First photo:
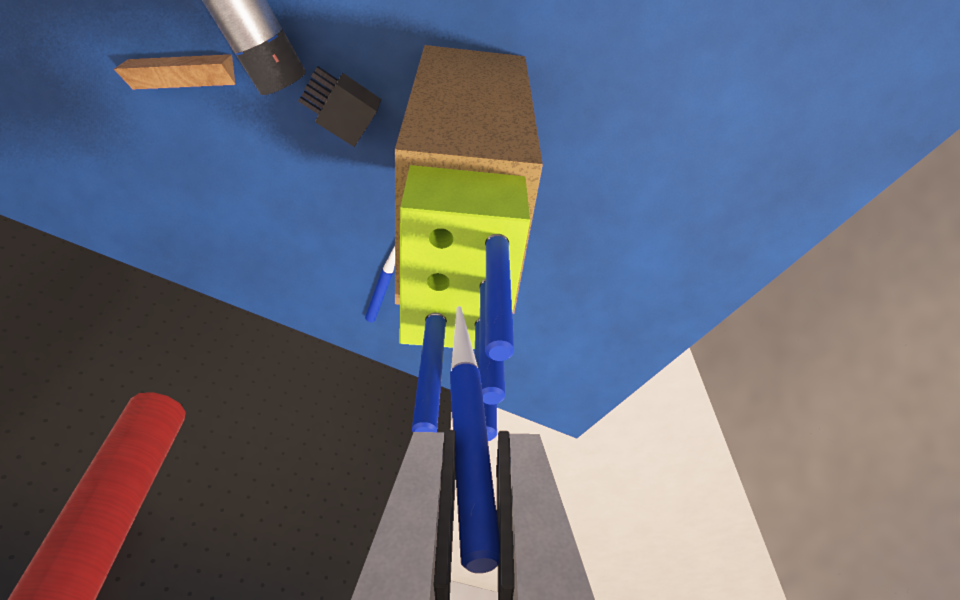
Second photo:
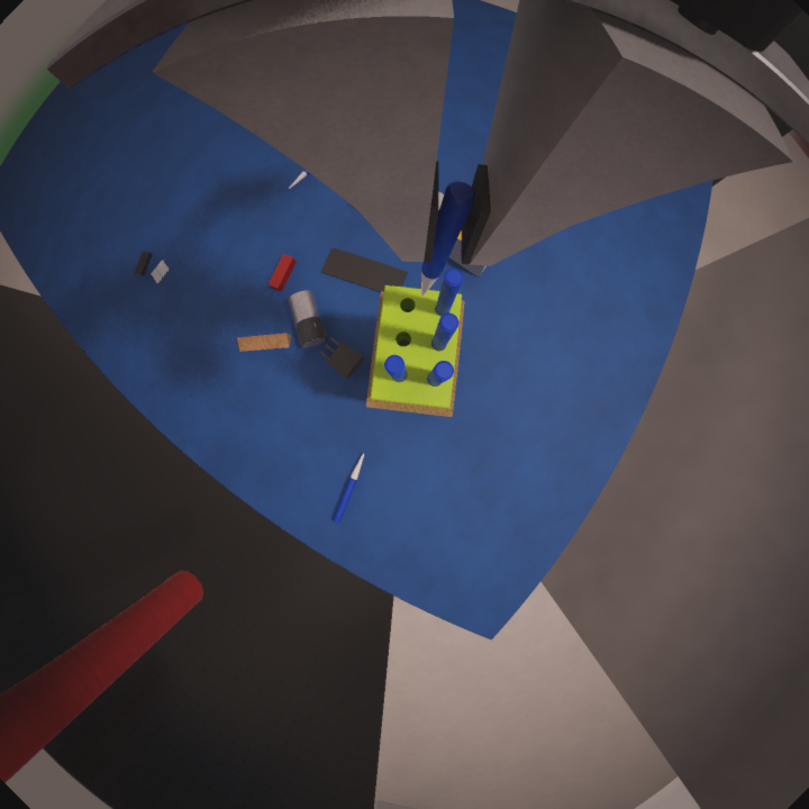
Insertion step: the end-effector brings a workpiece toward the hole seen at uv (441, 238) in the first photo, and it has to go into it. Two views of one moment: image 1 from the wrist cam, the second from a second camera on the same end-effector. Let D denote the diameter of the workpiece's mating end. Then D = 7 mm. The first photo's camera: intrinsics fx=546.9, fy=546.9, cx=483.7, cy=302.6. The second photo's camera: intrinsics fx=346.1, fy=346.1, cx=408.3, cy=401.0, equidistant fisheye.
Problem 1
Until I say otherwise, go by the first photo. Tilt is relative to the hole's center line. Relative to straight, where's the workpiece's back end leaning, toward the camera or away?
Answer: It's leaning toward the camera.
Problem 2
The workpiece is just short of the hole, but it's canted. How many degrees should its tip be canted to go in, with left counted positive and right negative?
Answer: -5°
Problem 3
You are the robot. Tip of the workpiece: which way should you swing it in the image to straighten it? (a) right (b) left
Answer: a
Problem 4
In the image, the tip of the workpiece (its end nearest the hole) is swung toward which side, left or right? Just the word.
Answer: left
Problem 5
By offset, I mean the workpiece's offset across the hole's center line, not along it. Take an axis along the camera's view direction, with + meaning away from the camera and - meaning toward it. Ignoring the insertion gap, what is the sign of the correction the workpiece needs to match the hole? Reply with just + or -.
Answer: -
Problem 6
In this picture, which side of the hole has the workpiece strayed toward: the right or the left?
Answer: It has strayed toward the right.
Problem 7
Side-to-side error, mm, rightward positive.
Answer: 7.4 mm
